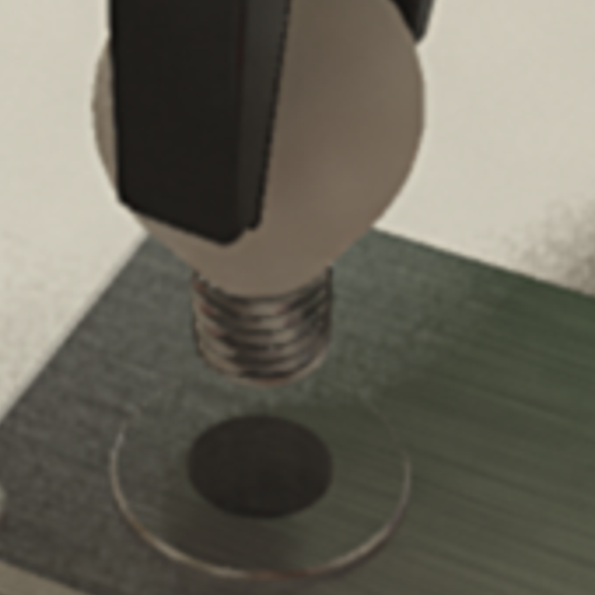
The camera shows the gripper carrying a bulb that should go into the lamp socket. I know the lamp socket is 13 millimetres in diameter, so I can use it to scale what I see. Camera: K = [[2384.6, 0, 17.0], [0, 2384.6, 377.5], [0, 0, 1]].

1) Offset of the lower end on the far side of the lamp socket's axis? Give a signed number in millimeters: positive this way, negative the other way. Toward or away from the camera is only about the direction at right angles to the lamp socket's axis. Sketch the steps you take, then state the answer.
Lower end at [262, 338], lamp socket at [259, 465]
Gap along the axis ≈ 12.8 mm
Pushed straight in, it lands at [257, 446]
Its miss has a component of 19.6 px further from the camera
Scale that way ≈ 8.0 px/mm
Offset = 19.6 / 8.0 = 2.4 mm
=> 2.4
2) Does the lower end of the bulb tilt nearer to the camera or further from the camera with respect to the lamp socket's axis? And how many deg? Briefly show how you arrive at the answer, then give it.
Lower end at [262, 338]
10 mm back along its center line: [261, 258]
If it were straight, that would be at [267, 247]
The difference has a component of 9.9 px nearer to the camera
At about 7.86 px/mm, that's 9.9 / 7.86 = 1.3 mm
Its top leans asin(1.3 / 10) = 7° that way, so its lower end points further from the camera
=> 7° further
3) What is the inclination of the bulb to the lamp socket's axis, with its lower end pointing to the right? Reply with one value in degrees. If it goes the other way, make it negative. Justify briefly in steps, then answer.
Lower end at [262, 338]
10 mm back along its center line: [261, 258]
If it were straight, that would be at [267, 247]
The difference has a component of 5.7 px to the left
At about 12.29 px/mm, that's 5.7 / 12.29 = 0.5 mm
Its top leans asin(0.5 / 10) = 3° that way, so its lower end points to the right
=> 3
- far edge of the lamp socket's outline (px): [262, 414]
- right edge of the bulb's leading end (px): [331, 339]
